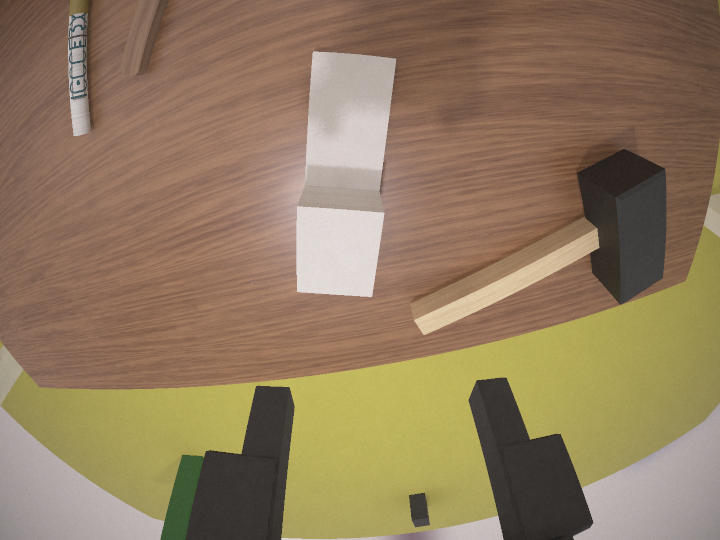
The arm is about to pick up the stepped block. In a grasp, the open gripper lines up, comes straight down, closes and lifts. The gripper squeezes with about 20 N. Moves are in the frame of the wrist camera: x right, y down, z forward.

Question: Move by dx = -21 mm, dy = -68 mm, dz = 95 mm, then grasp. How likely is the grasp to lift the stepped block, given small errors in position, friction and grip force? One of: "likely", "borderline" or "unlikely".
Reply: borderline

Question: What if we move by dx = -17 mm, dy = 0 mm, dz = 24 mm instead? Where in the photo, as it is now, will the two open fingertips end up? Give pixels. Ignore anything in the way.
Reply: (264, 373) and (414, 372)

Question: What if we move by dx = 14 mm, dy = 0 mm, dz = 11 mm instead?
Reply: (335, 386) and (496, 377)
